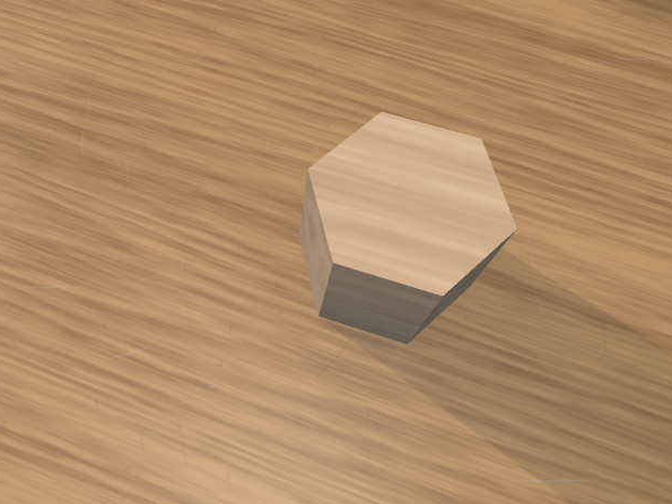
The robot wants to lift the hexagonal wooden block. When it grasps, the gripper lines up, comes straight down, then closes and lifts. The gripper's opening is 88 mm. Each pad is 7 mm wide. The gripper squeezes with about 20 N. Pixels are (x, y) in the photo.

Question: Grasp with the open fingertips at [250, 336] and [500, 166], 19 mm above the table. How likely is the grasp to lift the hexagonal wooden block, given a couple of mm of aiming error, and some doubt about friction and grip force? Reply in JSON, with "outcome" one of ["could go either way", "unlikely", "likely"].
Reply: {"outcome": "likely"}
